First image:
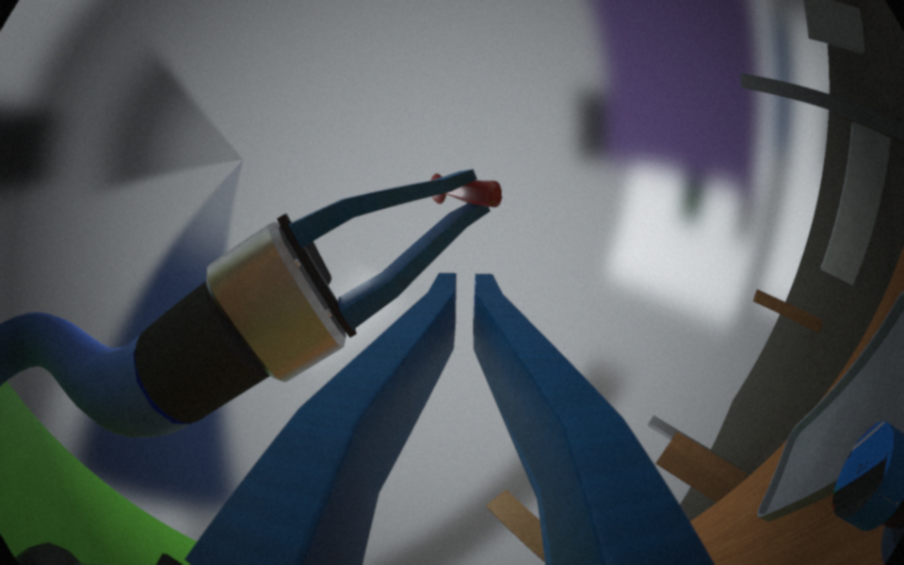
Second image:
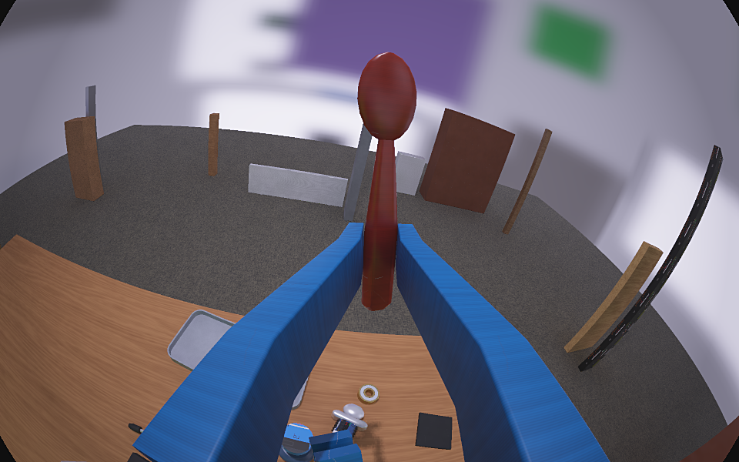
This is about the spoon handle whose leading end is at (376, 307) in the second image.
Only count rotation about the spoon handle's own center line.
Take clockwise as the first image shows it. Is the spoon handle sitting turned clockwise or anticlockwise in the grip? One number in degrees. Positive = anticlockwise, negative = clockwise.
-20
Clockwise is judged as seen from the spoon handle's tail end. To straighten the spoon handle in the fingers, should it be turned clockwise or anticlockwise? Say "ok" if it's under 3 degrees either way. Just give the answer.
clockwise
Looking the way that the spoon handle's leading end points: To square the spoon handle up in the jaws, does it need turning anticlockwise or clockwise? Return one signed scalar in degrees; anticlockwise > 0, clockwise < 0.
-20
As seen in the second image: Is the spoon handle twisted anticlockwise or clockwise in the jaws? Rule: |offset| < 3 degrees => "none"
anticlockwise
